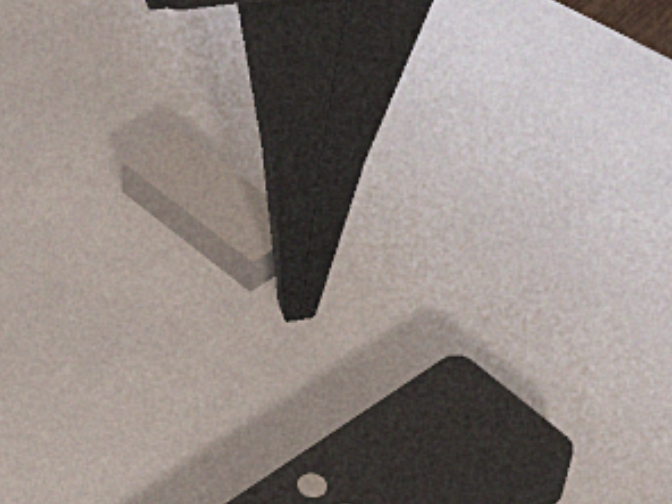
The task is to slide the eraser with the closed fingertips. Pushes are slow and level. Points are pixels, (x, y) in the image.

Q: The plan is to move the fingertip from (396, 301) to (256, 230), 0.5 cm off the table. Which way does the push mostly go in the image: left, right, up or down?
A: left

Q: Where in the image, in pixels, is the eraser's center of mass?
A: (212, 208)

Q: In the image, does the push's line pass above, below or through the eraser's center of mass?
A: Through it

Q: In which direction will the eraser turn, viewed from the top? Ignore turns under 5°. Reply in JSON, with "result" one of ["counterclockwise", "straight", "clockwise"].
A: {"result": "straight"}
